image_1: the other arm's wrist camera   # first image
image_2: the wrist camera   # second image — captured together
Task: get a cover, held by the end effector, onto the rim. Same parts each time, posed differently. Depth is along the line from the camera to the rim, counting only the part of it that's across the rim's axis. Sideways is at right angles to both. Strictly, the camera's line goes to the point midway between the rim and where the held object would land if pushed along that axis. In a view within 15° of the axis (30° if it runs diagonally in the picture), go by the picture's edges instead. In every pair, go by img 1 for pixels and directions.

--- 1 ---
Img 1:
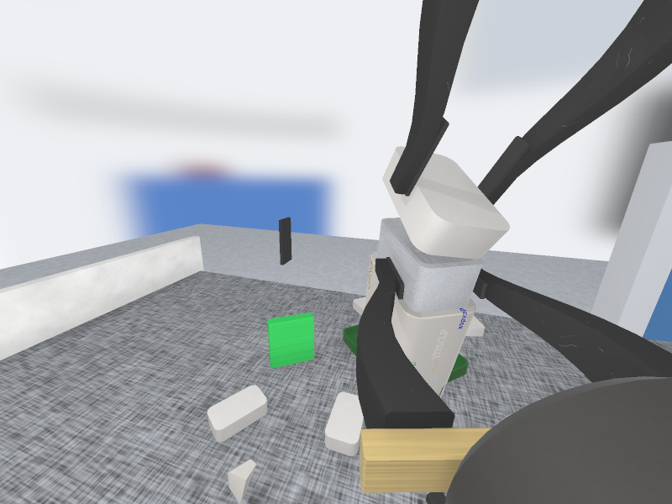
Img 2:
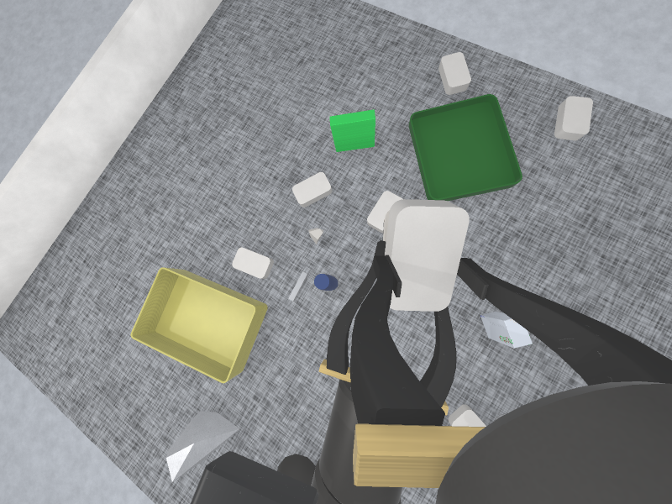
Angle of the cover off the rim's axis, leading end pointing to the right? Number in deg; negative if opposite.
-19
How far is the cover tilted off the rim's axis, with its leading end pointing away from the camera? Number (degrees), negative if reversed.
10
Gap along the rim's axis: 13.0 mm

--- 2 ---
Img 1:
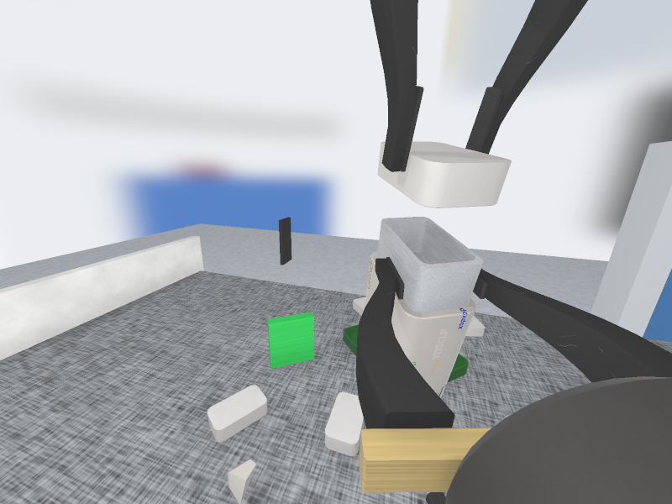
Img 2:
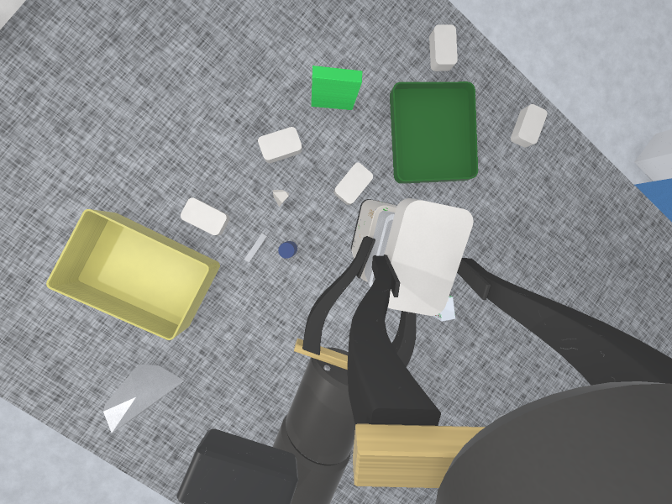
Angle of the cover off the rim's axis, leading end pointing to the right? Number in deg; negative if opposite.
0
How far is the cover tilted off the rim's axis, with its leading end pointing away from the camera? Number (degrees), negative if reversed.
0
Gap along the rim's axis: 24.2 mm
